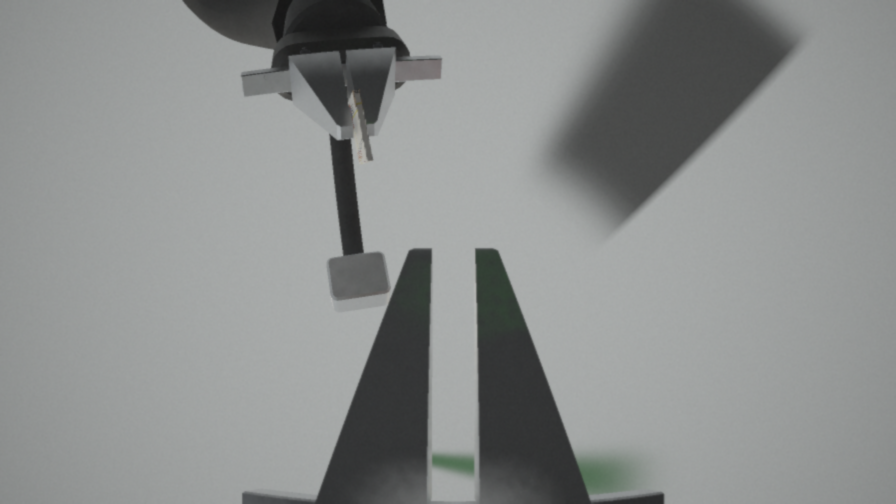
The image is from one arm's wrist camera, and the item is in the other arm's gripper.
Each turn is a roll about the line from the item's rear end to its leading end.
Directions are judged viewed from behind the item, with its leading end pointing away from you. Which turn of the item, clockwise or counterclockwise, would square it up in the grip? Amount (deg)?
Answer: 6° counterclockwise
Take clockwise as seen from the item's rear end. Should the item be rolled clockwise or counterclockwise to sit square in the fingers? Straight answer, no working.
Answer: counterclockwise
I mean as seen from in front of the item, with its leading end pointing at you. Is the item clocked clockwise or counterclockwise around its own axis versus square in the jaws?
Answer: counterclockwise
